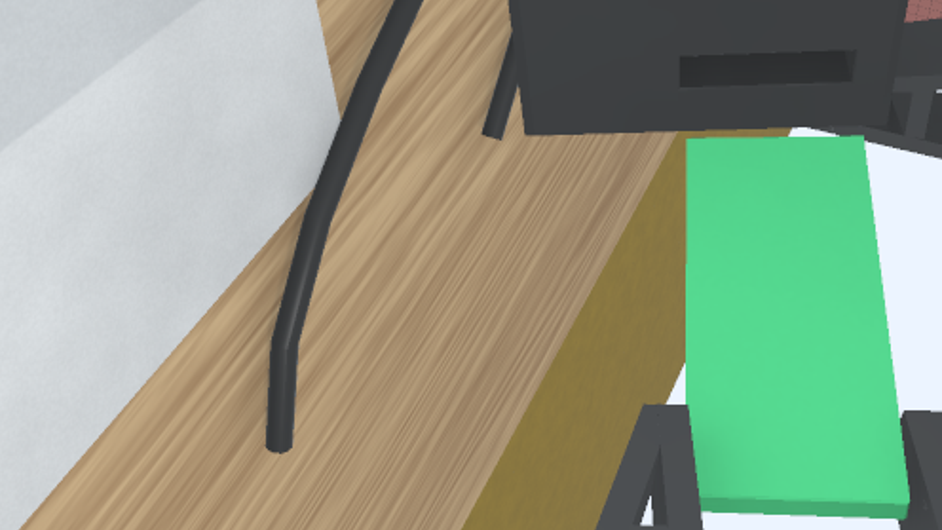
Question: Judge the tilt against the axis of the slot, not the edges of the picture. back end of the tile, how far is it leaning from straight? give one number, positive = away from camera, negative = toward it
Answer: +2.8°

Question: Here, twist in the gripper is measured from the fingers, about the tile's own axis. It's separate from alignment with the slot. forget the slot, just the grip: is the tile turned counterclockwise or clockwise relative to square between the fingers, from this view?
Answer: counterclockwise

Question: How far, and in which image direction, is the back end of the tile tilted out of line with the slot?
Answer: 4.0° to the left

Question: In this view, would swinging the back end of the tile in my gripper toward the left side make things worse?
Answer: Yes

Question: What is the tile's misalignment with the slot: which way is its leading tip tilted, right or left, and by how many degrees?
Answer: Right, 4.0 degrees

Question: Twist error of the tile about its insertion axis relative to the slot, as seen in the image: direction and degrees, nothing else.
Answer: counterclockwise 2.5°

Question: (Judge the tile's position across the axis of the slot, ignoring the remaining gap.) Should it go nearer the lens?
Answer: No
